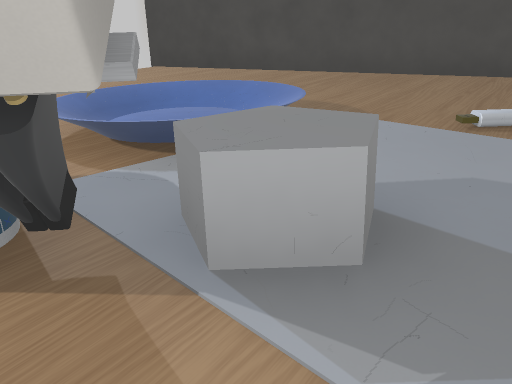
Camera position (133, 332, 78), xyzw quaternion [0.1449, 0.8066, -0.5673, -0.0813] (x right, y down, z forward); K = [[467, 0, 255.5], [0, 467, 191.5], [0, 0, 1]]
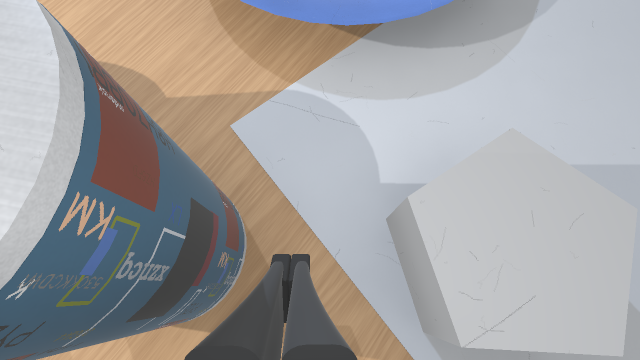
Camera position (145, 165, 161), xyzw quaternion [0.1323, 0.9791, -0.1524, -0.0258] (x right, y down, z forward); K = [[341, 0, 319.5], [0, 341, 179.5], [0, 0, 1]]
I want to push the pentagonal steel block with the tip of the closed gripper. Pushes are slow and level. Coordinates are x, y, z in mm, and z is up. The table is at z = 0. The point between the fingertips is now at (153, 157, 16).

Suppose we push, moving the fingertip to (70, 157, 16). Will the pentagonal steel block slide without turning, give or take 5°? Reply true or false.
false

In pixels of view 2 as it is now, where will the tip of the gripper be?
(478, 222)
